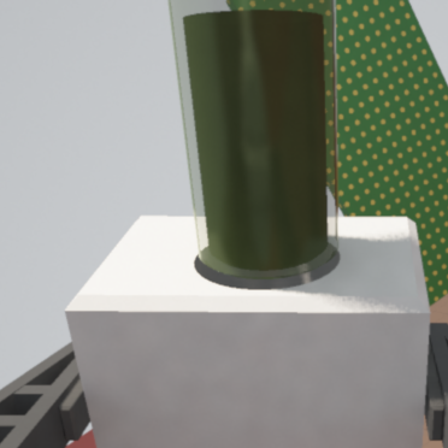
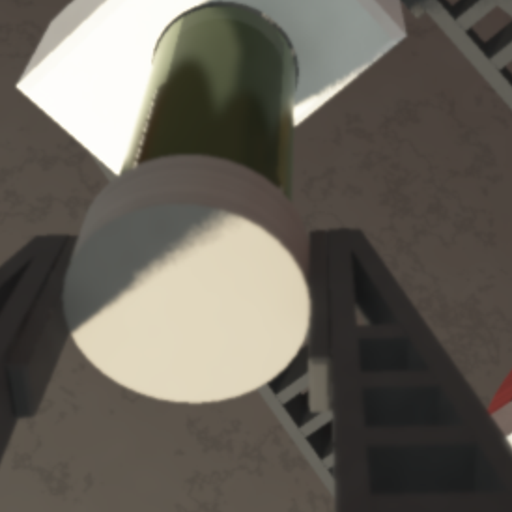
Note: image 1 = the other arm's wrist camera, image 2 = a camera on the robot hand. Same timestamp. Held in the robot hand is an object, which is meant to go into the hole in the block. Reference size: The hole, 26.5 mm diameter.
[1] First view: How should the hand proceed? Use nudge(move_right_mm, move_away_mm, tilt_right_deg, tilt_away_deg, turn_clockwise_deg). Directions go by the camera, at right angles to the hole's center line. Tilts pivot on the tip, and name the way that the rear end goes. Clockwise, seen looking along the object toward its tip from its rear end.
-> nudge(-0.4, -0.2, 0, 0, 0)
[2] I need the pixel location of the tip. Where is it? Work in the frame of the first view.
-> (269, 252)
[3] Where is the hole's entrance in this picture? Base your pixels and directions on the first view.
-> (267, 257)
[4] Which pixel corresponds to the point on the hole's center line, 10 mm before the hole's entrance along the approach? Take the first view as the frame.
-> (264, 205)
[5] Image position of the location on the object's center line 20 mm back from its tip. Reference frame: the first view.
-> (262, 141)
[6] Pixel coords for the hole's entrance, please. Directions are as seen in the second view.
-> (225, 71)
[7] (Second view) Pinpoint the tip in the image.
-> (225, 71)
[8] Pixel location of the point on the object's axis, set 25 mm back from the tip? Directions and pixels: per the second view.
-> (214, 136)
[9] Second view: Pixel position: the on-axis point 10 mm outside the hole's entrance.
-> (221, 95)
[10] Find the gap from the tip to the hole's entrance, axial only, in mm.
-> 1.0
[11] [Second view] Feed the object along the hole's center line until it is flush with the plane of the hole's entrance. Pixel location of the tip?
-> (225, 69)
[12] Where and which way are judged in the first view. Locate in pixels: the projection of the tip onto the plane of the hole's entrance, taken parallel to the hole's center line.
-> (269, 257)
